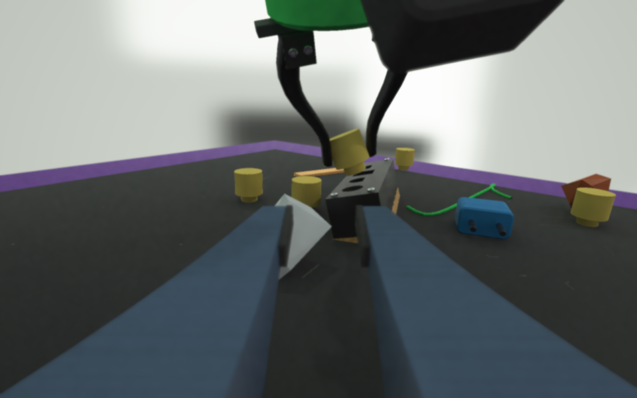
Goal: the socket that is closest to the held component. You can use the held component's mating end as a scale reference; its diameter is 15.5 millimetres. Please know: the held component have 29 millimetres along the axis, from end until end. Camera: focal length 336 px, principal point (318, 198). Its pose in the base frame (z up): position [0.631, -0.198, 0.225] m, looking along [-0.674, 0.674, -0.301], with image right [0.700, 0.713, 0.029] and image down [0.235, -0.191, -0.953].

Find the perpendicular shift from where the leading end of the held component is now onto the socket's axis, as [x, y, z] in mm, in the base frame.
[-3.9, -2.5, -1.1]

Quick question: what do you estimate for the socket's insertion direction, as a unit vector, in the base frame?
[0.21, 0.12, -0.97]

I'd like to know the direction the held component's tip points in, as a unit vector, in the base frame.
[0.32, 0.23, -0.92]

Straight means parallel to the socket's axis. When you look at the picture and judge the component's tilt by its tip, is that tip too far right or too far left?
The tip is too far right.

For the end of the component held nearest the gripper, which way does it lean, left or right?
left

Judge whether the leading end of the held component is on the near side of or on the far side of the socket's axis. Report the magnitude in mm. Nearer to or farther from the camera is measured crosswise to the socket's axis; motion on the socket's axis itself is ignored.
Can't tell exactly from this view: somewhere between 4 mm to the near side and 10 mm to the far side. A closer look or another angle would help.

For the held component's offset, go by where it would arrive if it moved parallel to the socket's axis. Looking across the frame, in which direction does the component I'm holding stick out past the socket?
To the right.

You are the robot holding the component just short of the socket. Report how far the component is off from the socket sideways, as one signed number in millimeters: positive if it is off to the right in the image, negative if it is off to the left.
+5 mm
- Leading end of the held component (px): (355, 172)
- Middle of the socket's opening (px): (352, 188)
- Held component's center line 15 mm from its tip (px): (348, 152)
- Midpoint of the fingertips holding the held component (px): (349, 159)
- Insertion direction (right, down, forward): [0.20, 0.95, 0.23]
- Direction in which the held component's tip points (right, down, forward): [0.36, 0.91, 0.22]
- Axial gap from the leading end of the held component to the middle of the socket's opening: 12 mm
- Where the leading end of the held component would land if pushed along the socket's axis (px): (358, 187)
